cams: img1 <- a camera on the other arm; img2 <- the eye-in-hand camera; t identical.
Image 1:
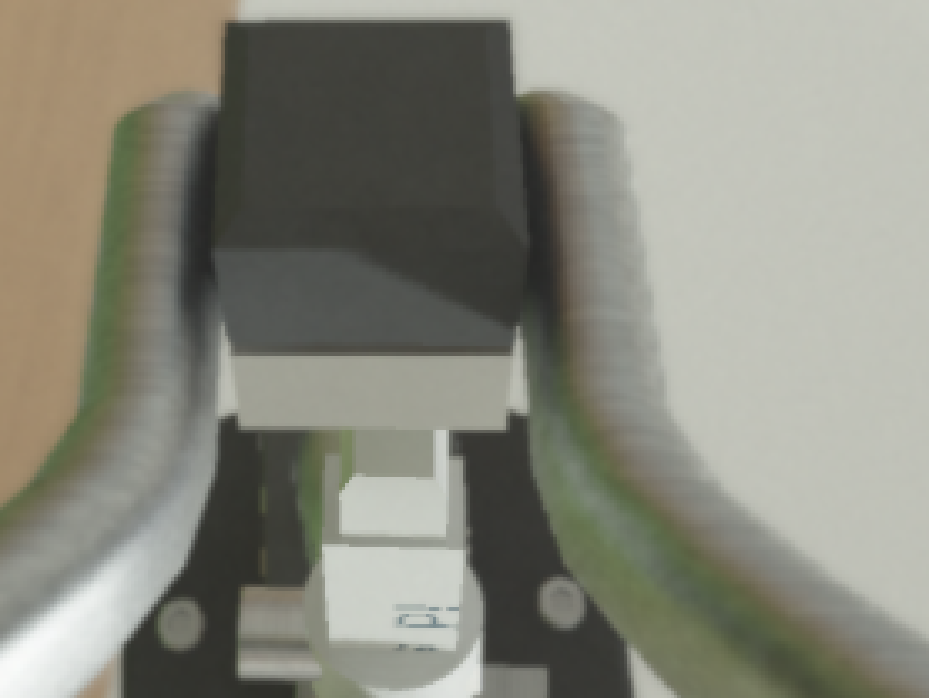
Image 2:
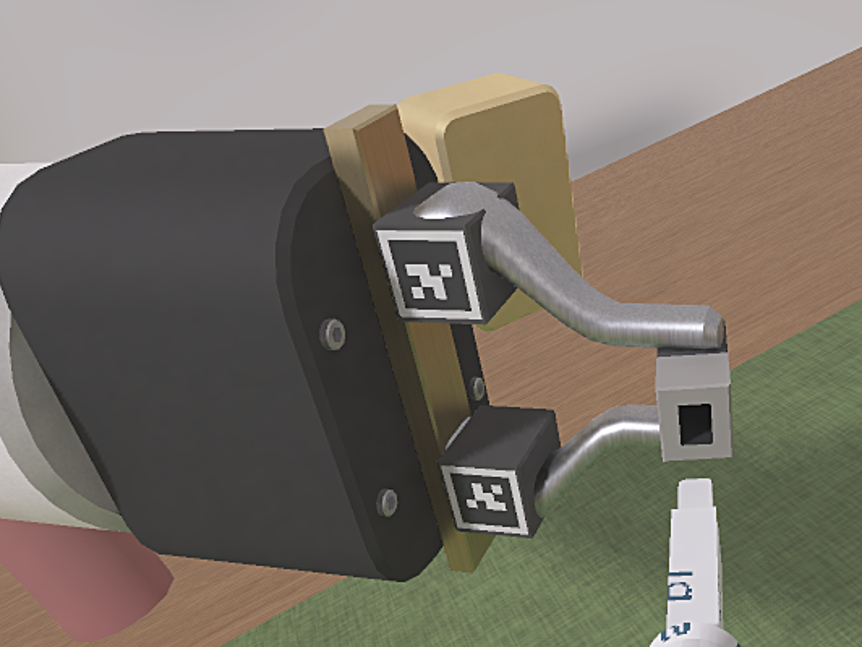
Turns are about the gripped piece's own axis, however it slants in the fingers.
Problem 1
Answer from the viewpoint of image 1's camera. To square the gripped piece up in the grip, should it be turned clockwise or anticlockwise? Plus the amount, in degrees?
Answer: Anticlockwise, 5°
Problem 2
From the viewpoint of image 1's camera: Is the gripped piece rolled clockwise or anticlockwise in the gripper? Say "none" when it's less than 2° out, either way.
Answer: Clockwise
